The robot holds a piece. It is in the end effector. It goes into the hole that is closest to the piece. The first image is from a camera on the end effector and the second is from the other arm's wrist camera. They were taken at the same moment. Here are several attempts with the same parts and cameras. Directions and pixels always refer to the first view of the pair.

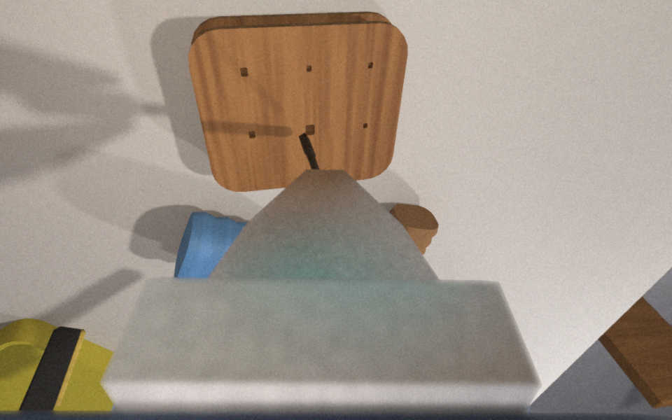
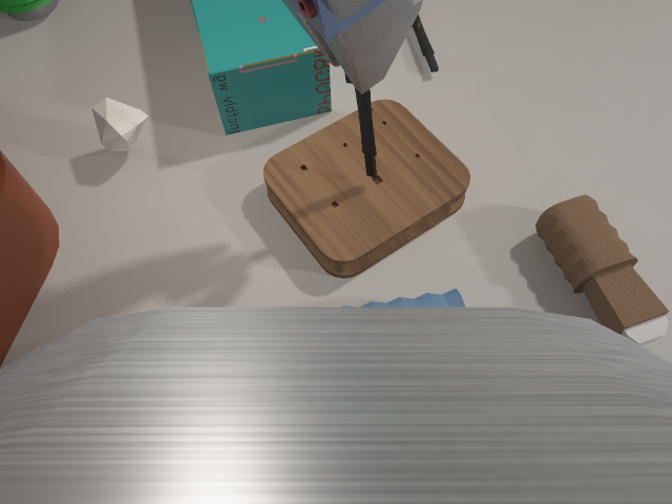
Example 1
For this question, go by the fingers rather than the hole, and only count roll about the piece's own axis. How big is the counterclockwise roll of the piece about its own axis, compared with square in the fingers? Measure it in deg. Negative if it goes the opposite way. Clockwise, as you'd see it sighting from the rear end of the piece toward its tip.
31

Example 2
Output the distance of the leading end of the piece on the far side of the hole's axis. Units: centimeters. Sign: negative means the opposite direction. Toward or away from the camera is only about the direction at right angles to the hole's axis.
-0.07

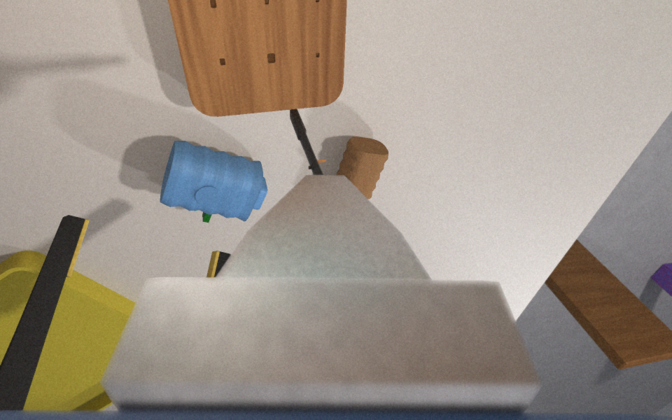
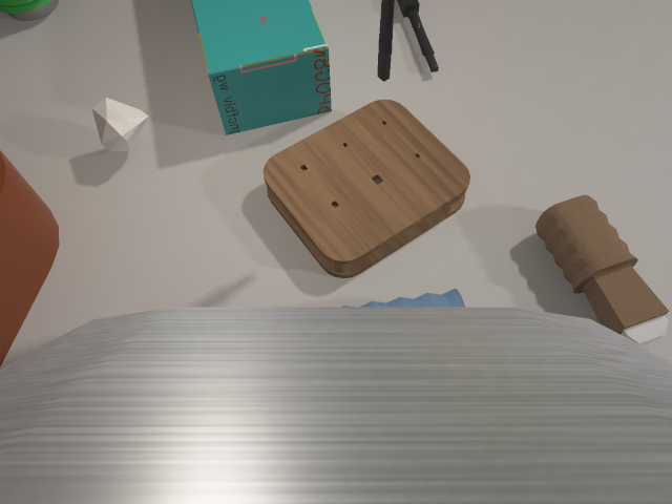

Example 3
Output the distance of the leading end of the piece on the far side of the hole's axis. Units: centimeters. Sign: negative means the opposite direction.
0.00

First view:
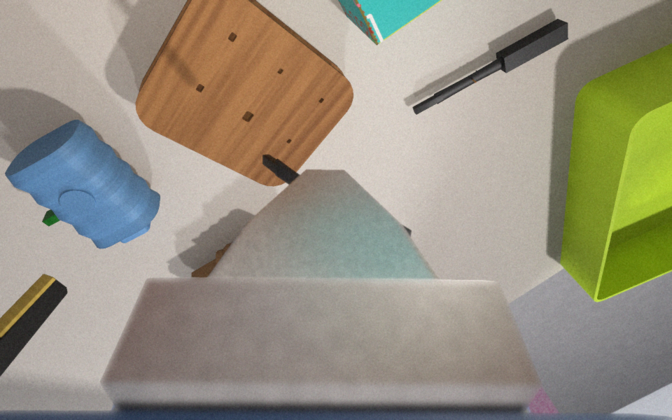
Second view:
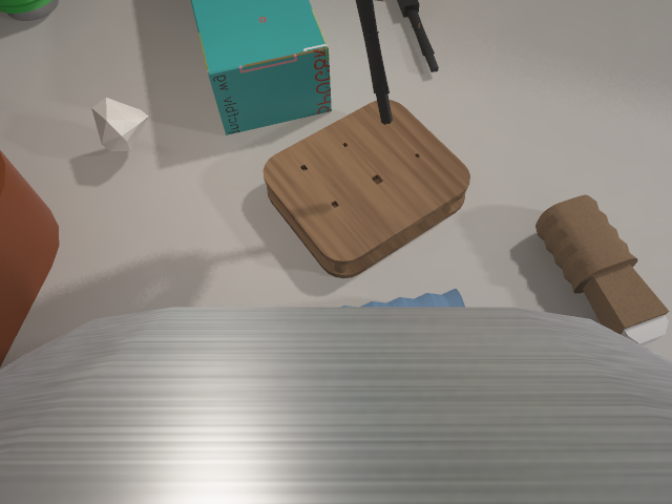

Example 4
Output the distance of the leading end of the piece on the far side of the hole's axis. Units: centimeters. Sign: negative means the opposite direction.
0.20

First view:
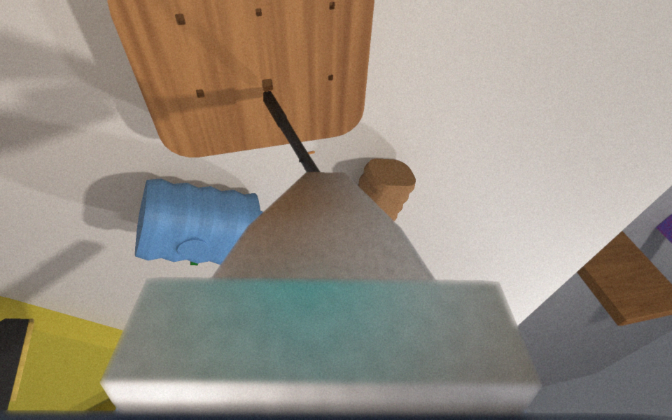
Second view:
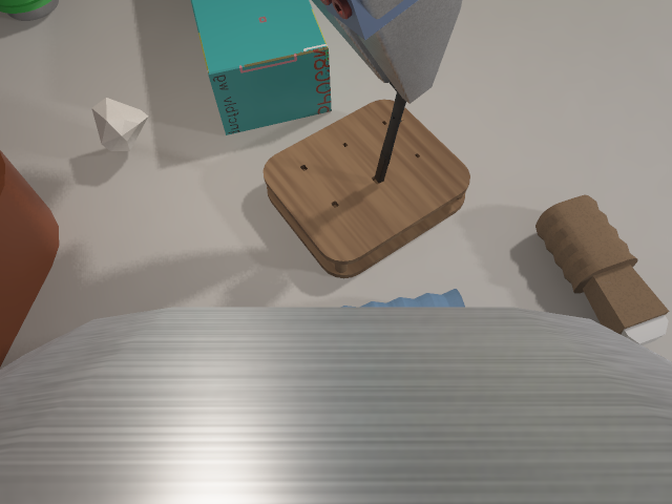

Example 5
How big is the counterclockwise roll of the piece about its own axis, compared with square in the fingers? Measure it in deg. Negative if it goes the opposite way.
-4

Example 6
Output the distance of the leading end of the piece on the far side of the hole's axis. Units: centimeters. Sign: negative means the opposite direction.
0.20

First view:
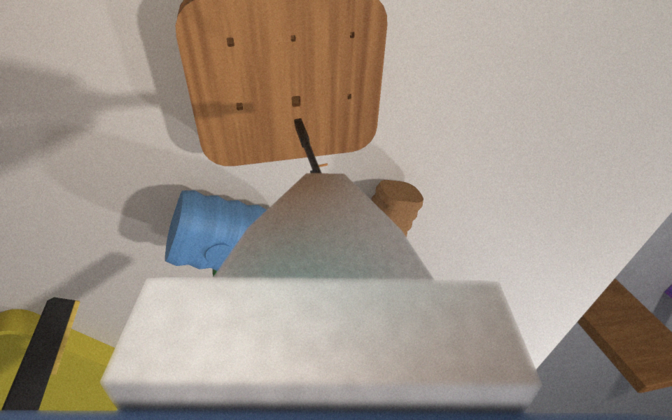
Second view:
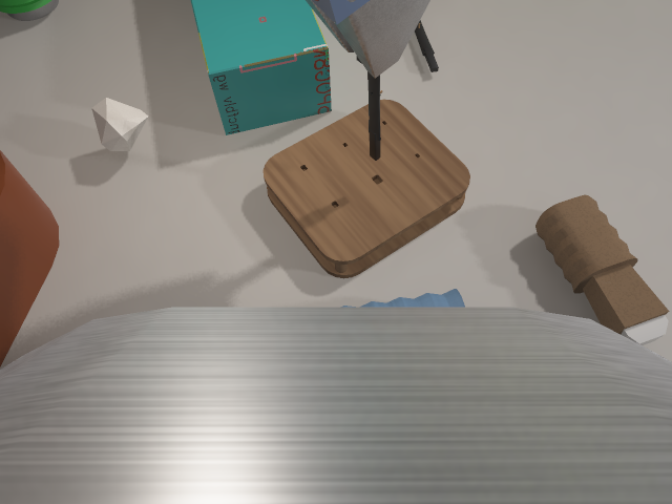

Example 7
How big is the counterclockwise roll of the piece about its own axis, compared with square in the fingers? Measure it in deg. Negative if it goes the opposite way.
6
